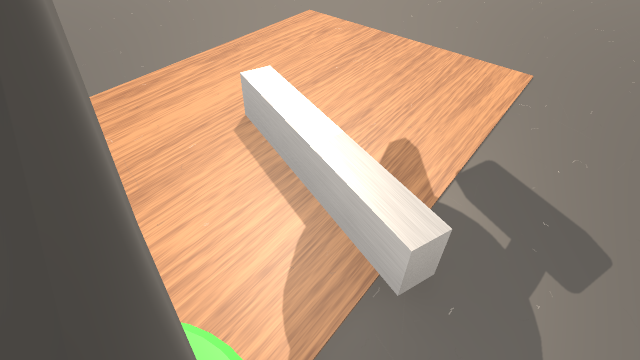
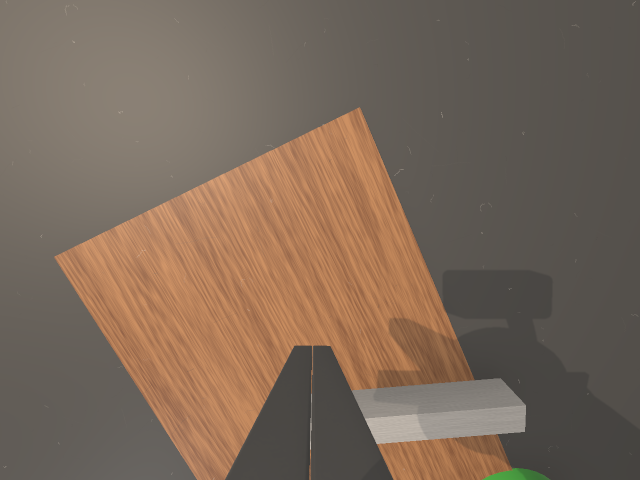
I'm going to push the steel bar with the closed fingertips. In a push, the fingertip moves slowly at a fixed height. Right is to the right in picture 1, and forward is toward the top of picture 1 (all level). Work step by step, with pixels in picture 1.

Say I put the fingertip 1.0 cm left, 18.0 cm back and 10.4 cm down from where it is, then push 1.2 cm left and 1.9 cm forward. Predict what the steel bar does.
Center of mass: [320, 155]
Path: [457, 314] to [415, 268]
The line of the push goes through the center of mass.
That leaves almost no lever to turn it.
Answer: It slides along with almost no turn.
